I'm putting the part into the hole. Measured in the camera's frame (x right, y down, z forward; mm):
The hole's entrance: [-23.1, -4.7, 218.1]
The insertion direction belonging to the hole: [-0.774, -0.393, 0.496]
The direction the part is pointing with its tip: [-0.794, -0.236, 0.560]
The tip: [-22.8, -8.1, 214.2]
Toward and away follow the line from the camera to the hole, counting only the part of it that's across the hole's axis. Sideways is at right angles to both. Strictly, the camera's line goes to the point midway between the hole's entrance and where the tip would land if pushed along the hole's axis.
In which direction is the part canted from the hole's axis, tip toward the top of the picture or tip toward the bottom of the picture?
Down
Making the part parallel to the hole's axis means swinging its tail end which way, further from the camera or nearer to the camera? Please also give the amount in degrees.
5.0 degrees further
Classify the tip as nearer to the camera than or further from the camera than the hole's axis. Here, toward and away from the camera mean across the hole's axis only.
Nearer
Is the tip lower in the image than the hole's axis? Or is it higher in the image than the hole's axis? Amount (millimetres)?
3 mm higher
